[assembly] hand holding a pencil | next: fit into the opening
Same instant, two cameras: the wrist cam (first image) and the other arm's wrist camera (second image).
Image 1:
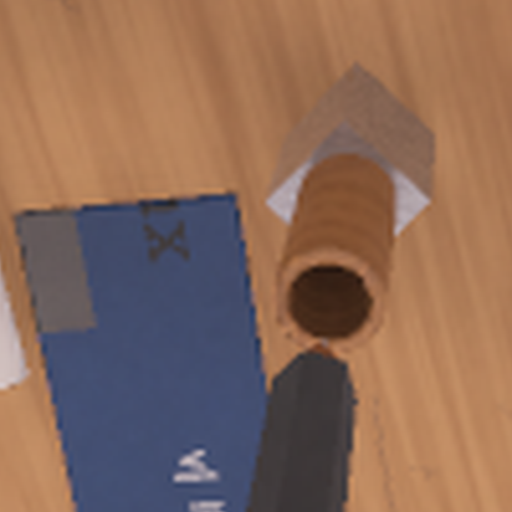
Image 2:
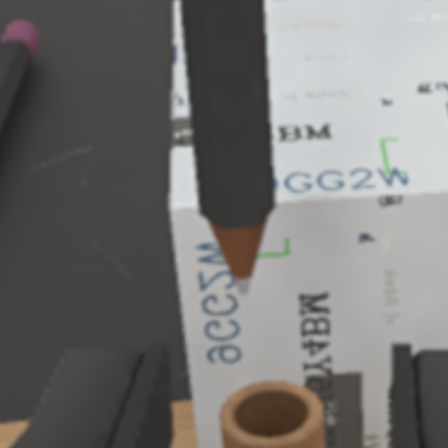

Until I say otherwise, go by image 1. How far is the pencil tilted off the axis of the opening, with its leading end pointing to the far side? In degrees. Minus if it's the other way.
0
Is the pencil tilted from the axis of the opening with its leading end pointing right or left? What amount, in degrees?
left, 1°
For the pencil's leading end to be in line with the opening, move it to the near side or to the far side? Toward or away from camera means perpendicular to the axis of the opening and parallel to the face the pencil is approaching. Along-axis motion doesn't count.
far side
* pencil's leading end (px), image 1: [322, 344]
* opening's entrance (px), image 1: [329, 303]
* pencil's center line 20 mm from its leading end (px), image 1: [310, 419]
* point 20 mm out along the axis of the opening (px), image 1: [317, 368]
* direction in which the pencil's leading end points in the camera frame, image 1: [-0.02, -0.46, 0.89]
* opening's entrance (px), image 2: [271, 411]
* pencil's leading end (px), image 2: [243, 292]
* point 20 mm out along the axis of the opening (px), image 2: [261, 289]
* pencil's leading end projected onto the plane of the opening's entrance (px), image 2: [253, 407]
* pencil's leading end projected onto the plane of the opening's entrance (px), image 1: [333, 284]
